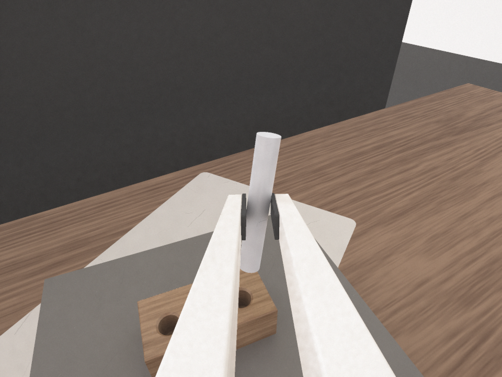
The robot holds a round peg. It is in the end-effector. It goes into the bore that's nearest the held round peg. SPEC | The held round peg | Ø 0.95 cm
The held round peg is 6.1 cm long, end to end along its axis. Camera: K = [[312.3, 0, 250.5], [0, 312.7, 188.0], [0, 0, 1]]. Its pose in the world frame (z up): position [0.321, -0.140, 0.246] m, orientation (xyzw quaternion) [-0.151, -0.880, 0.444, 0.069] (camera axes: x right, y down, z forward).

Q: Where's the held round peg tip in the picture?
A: [249, 266]

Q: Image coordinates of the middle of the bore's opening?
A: [241, 297]

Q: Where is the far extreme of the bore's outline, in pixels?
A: [240, 289]

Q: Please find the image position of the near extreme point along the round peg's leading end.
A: [250, 272]

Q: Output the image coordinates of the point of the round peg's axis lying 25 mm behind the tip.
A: [256, 217]

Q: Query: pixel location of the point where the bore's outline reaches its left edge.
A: [230, 298]

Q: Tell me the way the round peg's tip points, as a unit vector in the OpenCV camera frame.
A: [-0.13, 0.92, 0.38]

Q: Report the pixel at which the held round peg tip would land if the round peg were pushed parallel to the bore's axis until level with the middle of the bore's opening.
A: [249, 293]

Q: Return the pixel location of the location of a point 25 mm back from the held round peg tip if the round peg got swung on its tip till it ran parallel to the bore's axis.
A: [248, 226]

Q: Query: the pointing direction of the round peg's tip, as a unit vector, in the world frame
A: [0.21, 0.19, -0.96]

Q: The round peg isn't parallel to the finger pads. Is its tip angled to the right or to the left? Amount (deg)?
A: left, 8 degrees

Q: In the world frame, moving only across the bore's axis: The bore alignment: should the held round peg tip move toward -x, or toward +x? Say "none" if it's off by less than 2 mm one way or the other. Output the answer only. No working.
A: +x

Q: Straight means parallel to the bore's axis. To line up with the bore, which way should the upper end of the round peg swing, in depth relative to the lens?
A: Toward the lens

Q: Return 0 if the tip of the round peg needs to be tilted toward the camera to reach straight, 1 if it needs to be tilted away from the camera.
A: 1

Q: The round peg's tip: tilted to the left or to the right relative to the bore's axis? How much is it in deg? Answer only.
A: left, 9 degrees

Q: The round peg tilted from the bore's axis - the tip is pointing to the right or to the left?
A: left
